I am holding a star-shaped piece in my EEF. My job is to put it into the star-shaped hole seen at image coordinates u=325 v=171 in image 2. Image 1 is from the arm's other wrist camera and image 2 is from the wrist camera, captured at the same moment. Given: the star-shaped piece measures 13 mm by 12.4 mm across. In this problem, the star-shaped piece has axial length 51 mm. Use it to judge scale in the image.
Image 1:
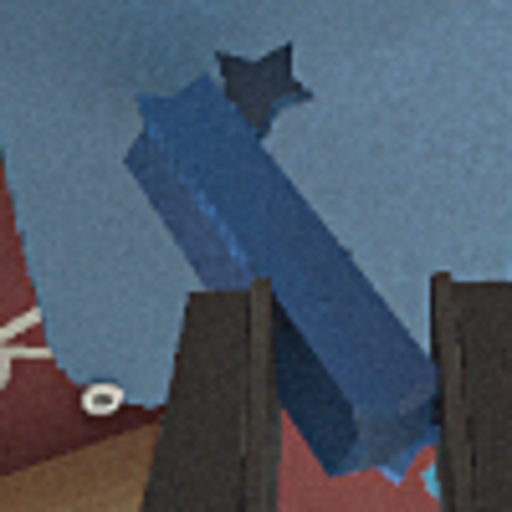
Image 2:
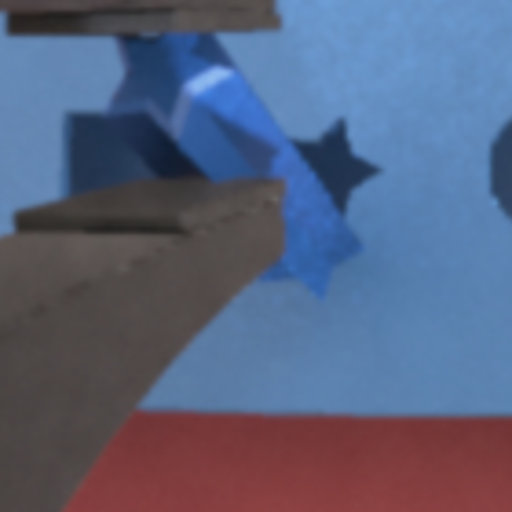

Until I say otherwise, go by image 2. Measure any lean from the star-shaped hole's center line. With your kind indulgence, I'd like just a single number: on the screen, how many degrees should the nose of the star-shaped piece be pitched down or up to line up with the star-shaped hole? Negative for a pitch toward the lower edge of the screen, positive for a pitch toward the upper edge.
+14°
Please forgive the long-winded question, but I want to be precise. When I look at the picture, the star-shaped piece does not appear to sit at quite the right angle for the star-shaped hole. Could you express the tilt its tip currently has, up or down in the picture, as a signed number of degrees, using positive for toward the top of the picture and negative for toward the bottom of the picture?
-14°
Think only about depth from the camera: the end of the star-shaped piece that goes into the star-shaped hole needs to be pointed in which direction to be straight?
Away from the camera
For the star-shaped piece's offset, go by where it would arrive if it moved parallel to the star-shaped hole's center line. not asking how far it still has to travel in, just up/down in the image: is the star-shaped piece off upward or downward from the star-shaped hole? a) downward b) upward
a
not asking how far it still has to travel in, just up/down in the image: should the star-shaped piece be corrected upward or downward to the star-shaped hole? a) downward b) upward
b
